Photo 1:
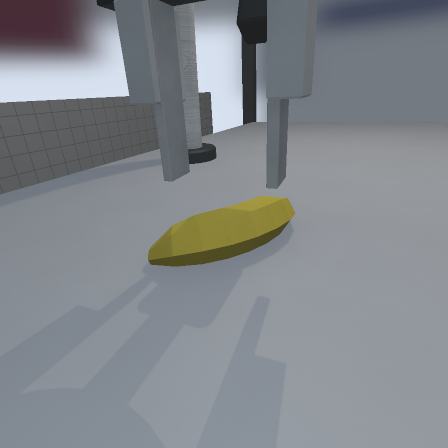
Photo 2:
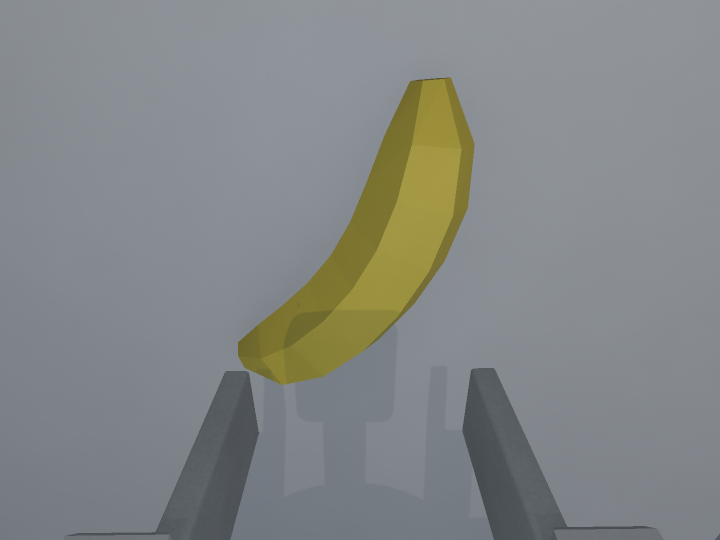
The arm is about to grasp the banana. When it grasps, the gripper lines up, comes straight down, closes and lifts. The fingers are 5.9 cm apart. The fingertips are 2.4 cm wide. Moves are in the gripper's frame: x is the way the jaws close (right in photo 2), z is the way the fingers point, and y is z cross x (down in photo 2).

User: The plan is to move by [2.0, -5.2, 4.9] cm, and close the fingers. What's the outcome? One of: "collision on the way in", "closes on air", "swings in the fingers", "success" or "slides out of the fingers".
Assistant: success

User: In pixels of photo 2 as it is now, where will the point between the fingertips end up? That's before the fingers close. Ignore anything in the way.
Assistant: [418, 175]
